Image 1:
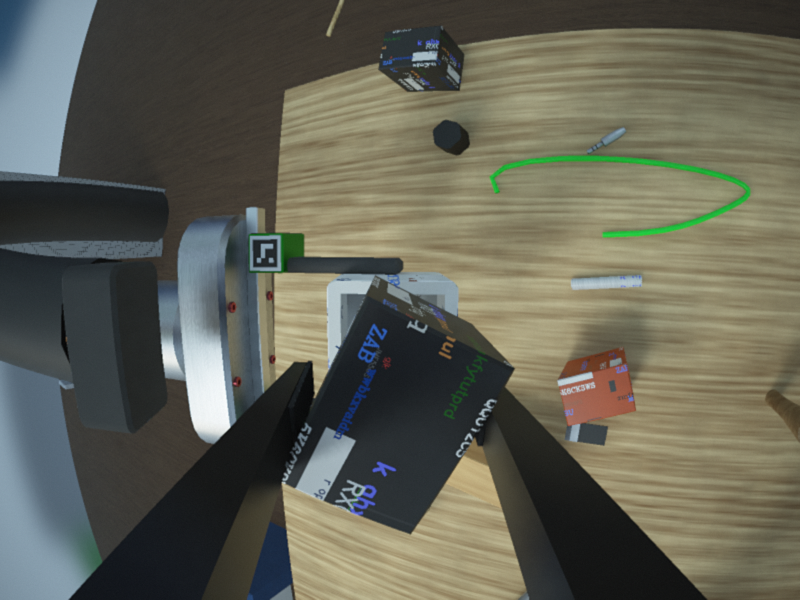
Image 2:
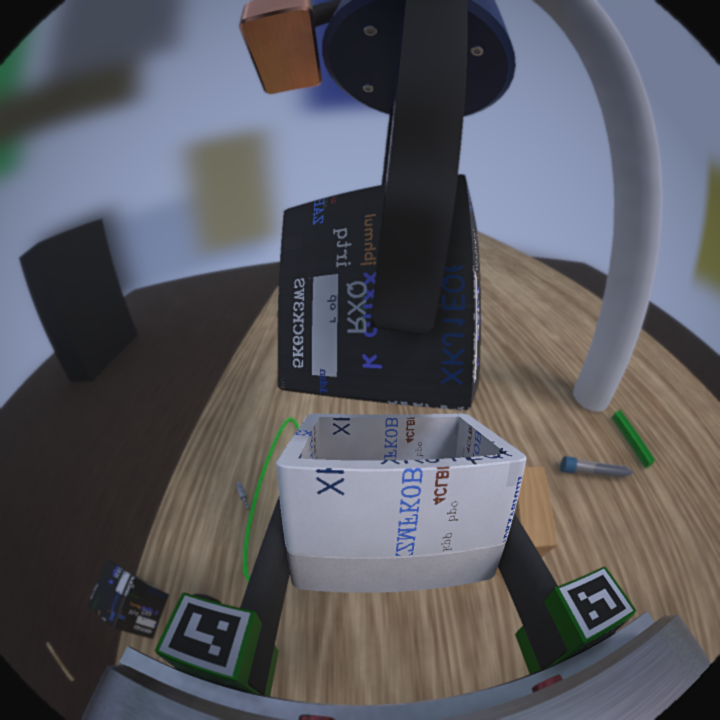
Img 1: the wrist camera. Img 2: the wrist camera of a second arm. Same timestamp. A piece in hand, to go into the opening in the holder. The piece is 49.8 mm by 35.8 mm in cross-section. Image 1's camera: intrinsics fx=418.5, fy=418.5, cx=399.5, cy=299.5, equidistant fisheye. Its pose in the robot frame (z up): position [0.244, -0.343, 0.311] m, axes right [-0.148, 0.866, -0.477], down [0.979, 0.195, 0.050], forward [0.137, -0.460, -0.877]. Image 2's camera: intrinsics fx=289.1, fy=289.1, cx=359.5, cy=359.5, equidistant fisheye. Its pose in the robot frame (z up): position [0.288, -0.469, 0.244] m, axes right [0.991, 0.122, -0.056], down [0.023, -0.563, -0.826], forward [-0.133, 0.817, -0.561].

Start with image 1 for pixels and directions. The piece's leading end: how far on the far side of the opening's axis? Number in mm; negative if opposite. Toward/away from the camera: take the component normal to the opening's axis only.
-3.8

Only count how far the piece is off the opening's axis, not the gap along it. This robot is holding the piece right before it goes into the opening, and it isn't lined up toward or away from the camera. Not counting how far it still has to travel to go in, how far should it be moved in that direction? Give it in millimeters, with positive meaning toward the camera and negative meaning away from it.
-3.8 mm

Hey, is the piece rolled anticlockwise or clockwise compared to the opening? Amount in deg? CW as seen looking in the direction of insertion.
Clockwise, 26.2 deg

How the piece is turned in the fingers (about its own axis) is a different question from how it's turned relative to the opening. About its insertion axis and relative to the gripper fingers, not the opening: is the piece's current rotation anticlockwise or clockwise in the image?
clockwise

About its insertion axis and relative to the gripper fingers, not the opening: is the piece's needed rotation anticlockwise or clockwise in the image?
anticlockwise
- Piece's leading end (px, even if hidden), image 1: (390, 364)
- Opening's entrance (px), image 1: (392, 363)
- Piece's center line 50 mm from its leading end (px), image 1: (390, 429)
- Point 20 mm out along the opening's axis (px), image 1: (392, 381)
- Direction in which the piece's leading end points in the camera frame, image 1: [-0.03, -0.14, 0.99]
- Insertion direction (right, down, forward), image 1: [-0.03, -0.14, 0.99]
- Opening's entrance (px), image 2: (398, 434)
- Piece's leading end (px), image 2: (387, 389)
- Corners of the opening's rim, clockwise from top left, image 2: (319, 416), (459, 416), (506, 453), (298, 458)
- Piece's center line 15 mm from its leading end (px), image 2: (388, 336)
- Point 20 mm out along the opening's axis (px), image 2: (400, 367)
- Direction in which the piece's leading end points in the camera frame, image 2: [-0.01, 1.00, 0.07]
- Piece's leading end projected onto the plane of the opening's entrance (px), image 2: (385, 435)
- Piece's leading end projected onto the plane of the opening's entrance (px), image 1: (389, 353)

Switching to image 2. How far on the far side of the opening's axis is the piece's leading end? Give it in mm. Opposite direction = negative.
-1.3

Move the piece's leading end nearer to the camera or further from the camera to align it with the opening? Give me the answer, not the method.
Further

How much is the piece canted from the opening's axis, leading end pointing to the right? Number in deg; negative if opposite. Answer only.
0.0
